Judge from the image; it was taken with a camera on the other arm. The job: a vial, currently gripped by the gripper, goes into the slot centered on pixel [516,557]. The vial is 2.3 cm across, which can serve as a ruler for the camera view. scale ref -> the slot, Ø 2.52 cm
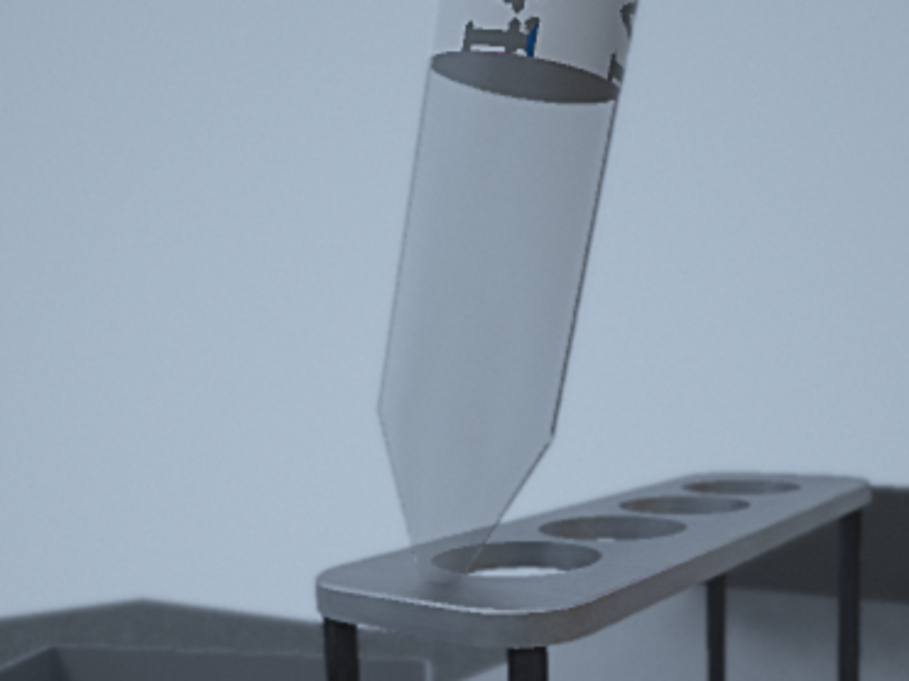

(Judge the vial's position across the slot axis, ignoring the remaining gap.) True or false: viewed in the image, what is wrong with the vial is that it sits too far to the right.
False
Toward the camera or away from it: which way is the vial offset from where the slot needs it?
Toward
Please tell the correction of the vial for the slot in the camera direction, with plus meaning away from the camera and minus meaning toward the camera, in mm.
+15 mm
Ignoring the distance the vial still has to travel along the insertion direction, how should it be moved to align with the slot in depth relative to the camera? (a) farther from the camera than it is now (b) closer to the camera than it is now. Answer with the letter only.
a
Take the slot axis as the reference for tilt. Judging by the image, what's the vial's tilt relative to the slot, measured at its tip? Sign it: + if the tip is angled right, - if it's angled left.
-12°
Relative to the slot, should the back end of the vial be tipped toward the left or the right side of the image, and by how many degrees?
Toward the left side, 12 degrees
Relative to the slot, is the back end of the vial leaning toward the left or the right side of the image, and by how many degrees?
Toward the right side, 12 degrees
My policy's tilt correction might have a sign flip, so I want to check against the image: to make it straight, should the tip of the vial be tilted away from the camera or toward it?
The tip should be tilted toward the camera.
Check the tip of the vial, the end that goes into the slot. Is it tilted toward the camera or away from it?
Away from it
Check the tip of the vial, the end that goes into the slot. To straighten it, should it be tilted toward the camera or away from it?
Toward the camera
